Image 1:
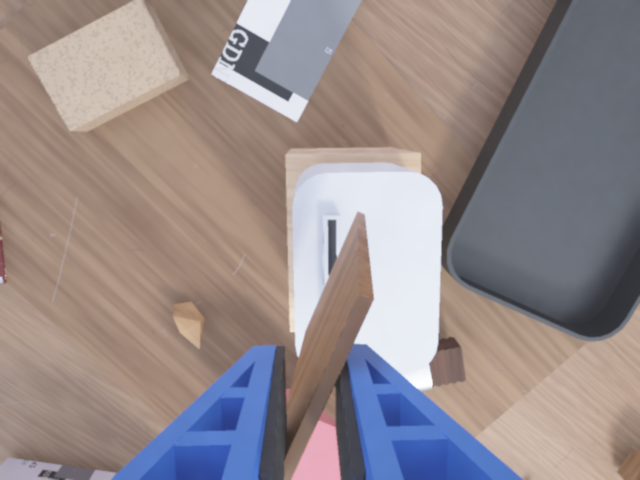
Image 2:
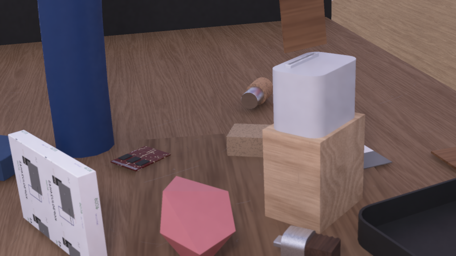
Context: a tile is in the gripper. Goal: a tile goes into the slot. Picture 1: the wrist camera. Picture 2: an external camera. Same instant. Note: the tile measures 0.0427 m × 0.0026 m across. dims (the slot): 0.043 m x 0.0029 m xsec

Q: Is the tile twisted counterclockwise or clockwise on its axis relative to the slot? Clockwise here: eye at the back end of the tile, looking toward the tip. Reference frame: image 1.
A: Clockwise

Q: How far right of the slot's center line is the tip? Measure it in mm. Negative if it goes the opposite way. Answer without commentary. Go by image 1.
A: 1.1

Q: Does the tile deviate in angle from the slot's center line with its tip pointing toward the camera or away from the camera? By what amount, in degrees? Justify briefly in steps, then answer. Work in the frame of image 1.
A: If it were straight, the tile would be seen about 15° from end-on
It's seen about 15° from end-on
Its back end leans 15 - 15 = 0°
Final answer: 0°

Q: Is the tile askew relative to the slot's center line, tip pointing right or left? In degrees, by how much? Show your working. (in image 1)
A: Tip at (334, 273)
50 mm back along its center line: (325, 331)
If it were straight, that would be at (345, 331)
The difference has a component of 19.8 px left
At about 4.43 px/mm, that's 19.8 / 4.43 = 4.5 mm
Its back end leans asin(4.5 / 50) = 5° that way, so its tip points right
Final answer: Right, 5°

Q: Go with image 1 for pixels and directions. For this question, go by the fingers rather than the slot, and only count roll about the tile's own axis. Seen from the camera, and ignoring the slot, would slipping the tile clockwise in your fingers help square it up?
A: No

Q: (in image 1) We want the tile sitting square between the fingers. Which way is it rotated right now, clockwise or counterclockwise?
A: Right now it's rotated clockwise, by 23°.

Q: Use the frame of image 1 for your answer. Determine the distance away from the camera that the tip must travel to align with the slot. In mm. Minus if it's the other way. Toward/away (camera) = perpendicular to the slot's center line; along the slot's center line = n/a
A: 5.2

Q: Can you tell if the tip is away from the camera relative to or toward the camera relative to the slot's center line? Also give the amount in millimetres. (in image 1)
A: Toward, 5.2 mm
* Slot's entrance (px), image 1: (332, 283)
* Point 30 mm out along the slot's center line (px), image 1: (337, 313)
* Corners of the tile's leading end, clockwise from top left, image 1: (357, 210), (365, 214), (312, 333), (305, 330)
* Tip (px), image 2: (305, 48)
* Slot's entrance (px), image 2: (302, 58)
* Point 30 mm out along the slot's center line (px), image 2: (302, 23)
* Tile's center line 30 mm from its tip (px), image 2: (302, 13)
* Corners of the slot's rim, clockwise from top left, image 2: (287, 64), (313, 52), (316, 53), (290, 64)
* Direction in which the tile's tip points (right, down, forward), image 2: [0.12, 0.94, 0.30]
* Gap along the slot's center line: 7.7 mm
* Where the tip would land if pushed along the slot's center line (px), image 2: (305, 57)
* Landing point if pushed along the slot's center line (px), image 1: (333, 267)

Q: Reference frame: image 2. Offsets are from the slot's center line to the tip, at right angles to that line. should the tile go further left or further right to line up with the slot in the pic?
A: further left
